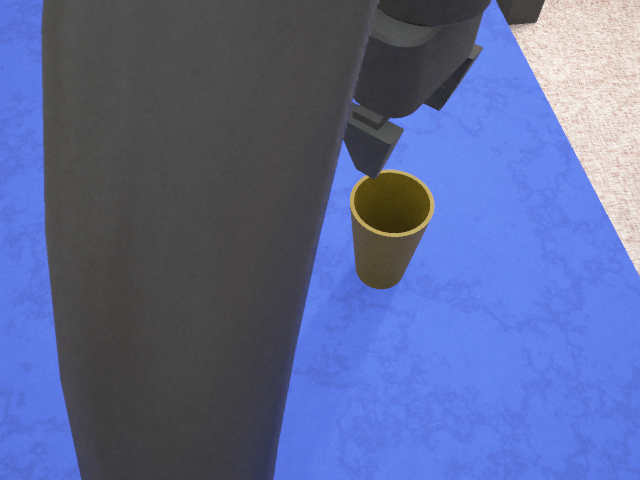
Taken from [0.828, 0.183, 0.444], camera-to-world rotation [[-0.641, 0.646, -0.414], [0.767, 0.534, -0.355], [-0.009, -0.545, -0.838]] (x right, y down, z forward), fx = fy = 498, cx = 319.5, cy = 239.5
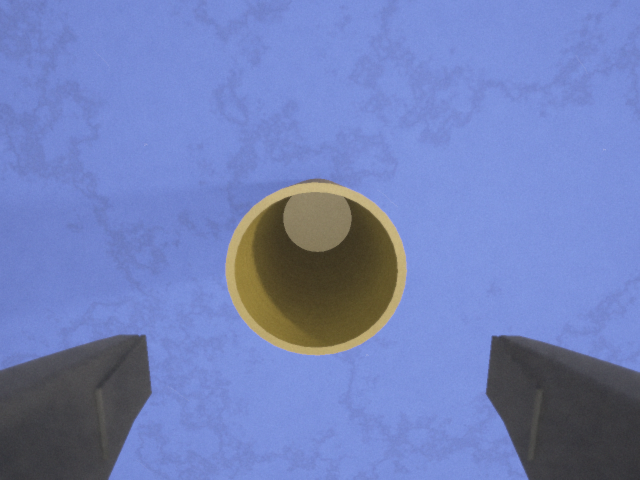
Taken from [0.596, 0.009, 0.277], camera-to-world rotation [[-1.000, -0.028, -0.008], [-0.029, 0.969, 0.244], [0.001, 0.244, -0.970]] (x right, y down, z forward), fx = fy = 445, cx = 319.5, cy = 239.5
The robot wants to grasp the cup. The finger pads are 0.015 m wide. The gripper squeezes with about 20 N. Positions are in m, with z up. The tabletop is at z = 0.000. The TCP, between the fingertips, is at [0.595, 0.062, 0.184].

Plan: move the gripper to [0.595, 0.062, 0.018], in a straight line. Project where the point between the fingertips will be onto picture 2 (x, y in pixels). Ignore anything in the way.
[319, 219]

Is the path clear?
No.

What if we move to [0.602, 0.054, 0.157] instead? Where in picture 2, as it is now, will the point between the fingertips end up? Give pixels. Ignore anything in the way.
[293, 290]

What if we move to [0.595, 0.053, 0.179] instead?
[320, 321]
